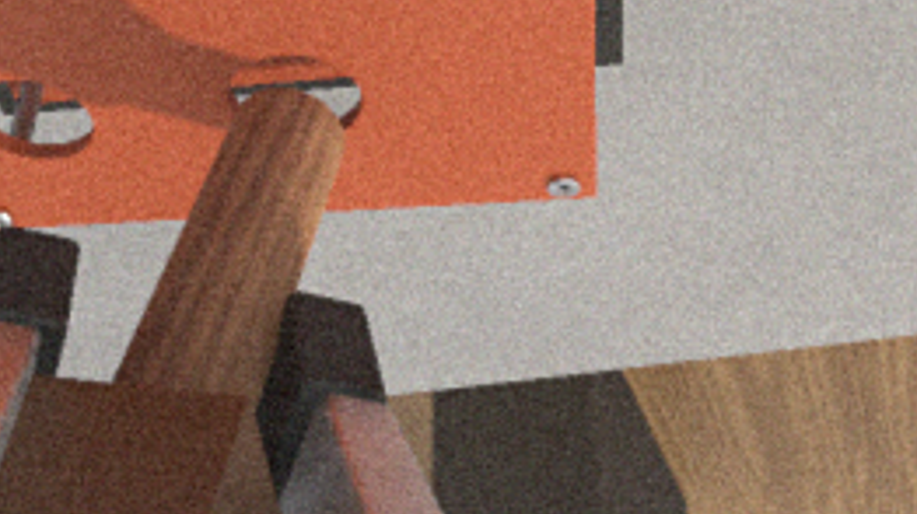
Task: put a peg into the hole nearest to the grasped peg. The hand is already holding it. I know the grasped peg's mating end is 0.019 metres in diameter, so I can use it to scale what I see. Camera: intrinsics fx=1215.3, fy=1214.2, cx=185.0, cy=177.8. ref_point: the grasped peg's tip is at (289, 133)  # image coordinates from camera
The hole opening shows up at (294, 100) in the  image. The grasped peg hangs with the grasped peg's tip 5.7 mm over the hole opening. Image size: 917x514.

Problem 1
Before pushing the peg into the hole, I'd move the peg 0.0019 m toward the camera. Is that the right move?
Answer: No. Swing the peg's back end 10.7° right and 12.3° away from the camera, pivoting on its tip. Then make that move, and push it straight in.
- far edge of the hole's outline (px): (290, 141)
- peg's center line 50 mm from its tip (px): (200, 355)
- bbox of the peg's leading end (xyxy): [234, 87, 345, 178]
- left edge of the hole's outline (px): (227, 94)
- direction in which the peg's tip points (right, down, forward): [0.30, -0.63, 0.71]
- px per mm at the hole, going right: 6.0
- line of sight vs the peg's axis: 40.6°
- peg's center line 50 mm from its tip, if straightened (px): (263, 409)
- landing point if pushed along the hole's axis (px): (291, 107)
